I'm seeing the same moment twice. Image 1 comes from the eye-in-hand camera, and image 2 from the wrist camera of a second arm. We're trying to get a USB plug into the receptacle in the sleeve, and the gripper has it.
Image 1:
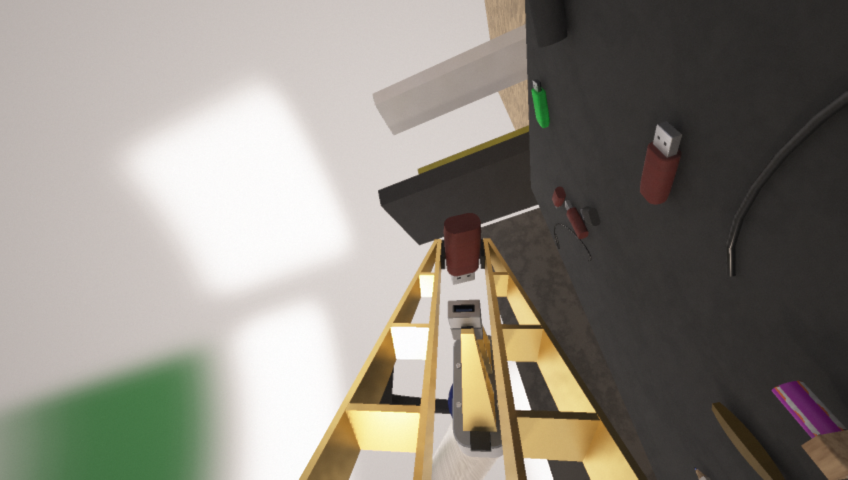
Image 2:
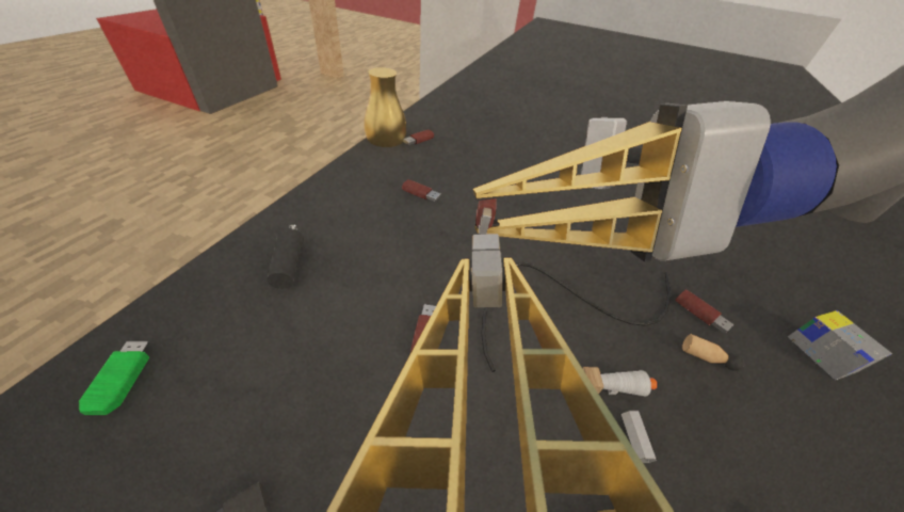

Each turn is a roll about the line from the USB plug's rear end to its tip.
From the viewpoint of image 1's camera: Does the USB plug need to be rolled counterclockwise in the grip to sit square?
No

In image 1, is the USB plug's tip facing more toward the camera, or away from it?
Away
